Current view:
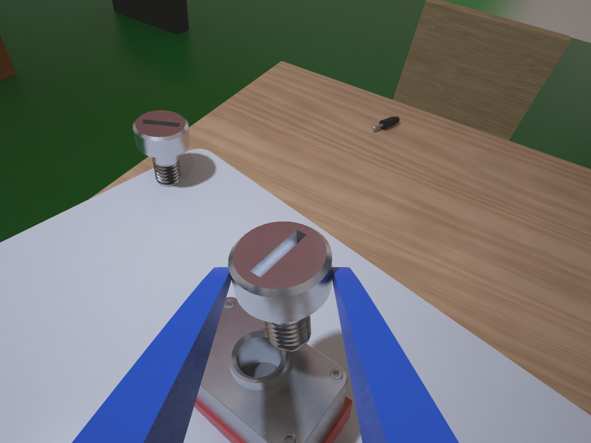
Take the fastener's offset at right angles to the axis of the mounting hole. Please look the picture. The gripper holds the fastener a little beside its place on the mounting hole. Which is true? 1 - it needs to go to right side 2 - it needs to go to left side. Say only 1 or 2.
2
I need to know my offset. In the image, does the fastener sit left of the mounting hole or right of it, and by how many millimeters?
Right of it, 14.5 mm
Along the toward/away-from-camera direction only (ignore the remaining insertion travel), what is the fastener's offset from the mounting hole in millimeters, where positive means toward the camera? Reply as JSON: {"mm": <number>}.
{"mm": -4.0}
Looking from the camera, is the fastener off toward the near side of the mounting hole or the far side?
Far side
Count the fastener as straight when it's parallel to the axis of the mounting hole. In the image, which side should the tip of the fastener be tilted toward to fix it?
Left
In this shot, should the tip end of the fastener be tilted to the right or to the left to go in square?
It should be tilted to the left.
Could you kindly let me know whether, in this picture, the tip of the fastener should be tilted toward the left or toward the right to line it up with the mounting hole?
The tip should be tilted toward the left.
